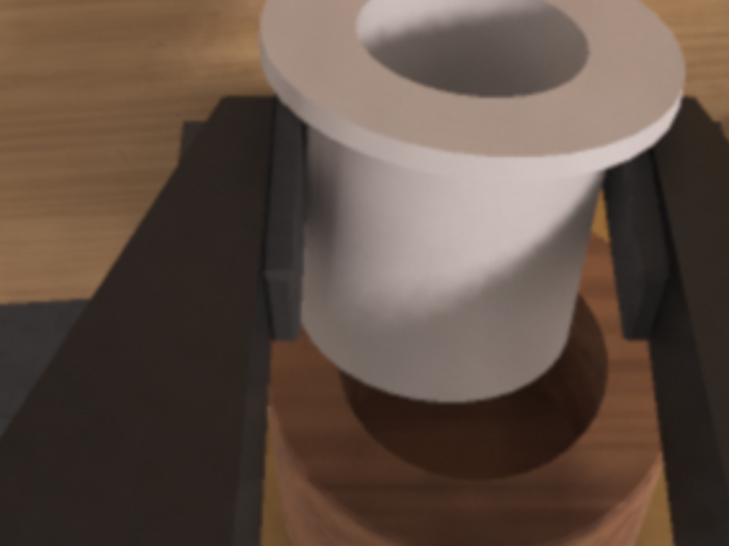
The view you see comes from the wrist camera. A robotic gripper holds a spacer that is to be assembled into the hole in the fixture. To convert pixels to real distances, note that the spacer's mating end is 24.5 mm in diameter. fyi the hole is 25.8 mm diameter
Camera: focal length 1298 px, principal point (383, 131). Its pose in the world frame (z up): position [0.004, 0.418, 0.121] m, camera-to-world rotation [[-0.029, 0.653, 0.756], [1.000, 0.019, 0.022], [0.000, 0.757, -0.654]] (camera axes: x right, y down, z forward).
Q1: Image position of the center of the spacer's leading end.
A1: (433, 301)
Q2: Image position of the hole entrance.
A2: (472, 354)
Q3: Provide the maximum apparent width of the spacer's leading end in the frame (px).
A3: 273 px
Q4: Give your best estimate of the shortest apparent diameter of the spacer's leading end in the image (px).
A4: 181 px
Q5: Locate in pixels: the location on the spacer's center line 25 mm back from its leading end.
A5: (468, 63)
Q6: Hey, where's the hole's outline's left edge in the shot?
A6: (338, 342)
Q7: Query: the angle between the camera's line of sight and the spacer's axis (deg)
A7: 49.0 degrees
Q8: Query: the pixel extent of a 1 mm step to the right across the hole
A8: 10.5
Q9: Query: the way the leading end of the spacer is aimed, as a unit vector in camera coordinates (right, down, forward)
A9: [-0.09, 0.83, 0.56]
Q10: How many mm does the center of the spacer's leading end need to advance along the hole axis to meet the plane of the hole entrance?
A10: 9.7 mm
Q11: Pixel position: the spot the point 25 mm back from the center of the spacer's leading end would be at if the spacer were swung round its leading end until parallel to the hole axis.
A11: (443, 116)
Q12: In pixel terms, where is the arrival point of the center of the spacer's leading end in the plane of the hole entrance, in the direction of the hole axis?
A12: (430, 357)
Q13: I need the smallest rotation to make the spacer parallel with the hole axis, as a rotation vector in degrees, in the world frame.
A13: [0, 15, 5]
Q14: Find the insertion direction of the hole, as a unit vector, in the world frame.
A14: [1.00, 0.03, 0.00]
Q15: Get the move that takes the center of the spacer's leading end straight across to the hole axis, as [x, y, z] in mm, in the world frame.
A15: [-0.1, 4.0, -0.4]
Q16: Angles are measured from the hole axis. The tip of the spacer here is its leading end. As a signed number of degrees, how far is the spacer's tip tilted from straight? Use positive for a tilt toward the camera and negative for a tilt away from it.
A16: +15.5°
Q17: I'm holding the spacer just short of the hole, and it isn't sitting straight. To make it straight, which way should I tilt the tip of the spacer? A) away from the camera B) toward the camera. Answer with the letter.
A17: A
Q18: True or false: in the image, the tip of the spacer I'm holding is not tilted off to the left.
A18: False
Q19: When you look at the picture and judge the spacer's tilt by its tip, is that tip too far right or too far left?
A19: The tip is too far left.
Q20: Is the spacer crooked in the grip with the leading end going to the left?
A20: Yes
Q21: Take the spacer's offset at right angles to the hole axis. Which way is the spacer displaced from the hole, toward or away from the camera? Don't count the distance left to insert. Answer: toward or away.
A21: toward
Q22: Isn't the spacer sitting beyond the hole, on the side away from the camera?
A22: No
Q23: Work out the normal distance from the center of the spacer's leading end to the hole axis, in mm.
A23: 4.0 mm
